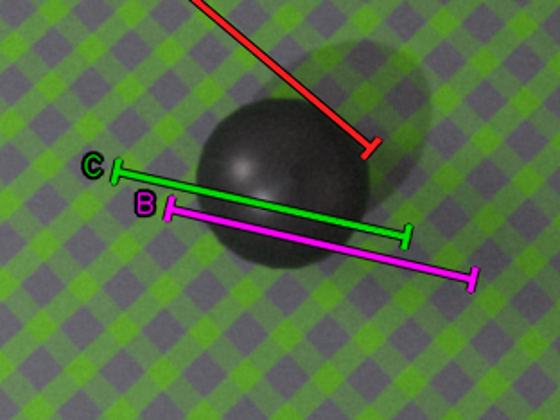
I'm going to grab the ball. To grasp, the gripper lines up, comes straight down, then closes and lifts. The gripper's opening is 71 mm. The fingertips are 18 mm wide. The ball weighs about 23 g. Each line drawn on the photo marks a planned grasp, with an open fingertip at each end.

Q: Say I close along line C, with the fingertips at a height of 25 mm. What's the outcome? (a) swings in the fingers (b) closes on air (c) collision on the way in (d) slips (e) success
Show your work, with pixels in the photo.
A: Open fingertips: [116, 171] and [406, 237]
Way in: clear.
The fingers overlap it by 17 mm from their tips.
Width at the pads: 41 mm
Once gripped, the pads press on it about 10° from head-on.
Weight: about 23 g
Center of mass: [281, 182], 7 mm horizontally from the middle of where it's gripped
The pads can hold that.
Answer: e
